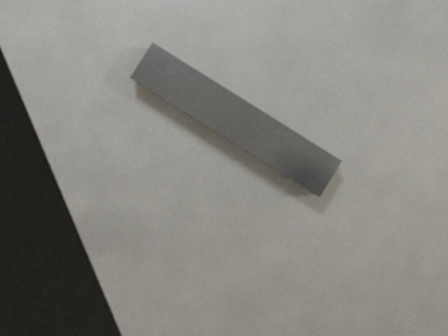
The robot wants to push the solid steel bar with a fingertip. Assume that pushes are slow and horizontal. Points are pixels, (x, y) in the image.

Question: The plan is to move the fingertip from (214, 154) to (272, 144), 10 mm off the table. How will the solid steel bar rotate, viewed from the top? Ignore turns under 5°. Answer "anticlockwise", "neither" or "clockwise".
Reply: anticlockwise
